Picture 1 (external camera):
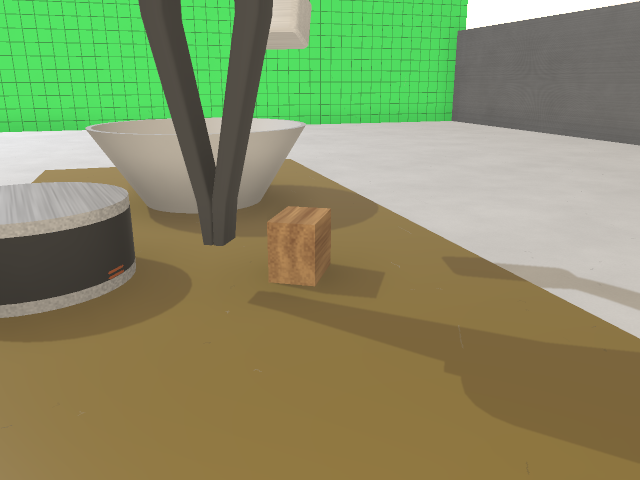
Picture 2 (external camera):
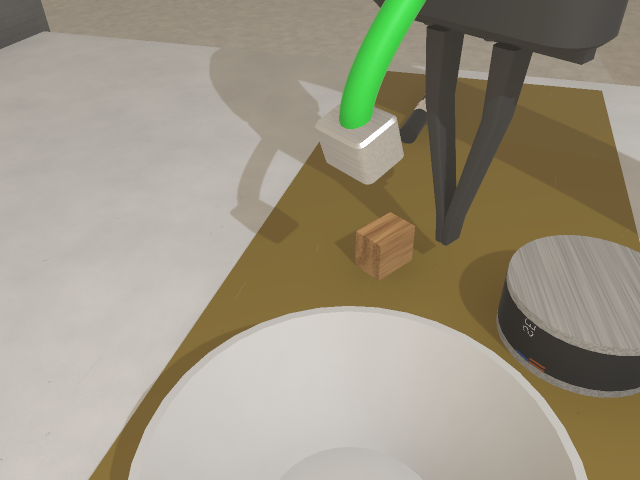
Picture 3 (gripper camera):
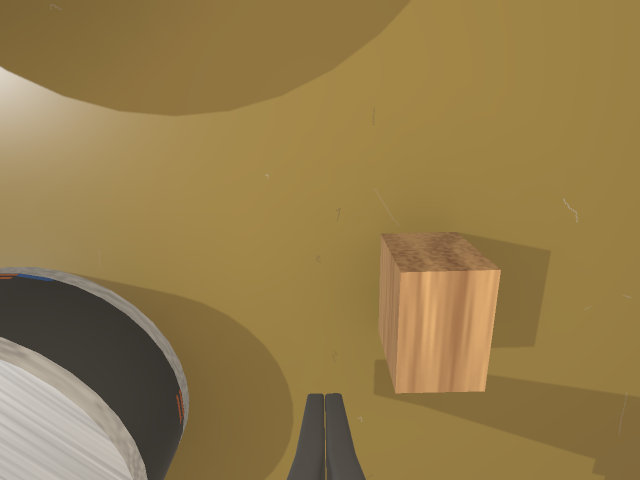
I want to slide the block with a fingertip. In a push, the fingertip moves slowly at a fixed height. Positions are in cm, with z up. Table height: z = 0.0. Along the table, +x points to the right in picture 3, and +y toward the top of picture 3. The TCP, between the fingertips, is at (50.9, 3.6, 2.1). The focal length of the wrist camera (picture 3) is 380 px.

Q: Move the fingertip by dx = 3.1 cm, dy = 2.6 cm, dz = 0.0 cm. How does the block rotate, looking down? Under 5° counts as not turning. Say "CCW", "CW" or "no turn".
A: CCW

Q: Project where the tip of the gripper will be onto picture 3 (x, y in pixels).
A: (455, 326)

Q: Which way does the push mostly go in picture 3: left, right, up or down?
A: right
